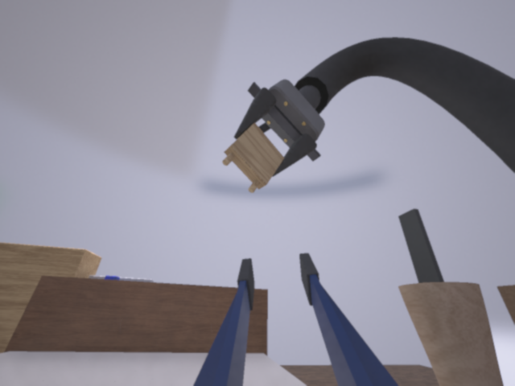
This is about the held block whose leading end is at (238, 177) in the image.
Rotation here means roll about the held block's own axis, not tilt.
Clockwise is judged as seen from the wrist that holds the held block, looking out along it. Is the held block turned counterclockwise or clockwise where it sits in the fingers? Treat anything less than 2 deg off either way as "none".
counterclockwise
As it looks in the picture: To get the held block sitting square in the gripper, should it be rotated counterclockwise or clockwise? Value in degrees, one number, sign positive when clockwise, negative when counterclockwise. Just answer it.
-5
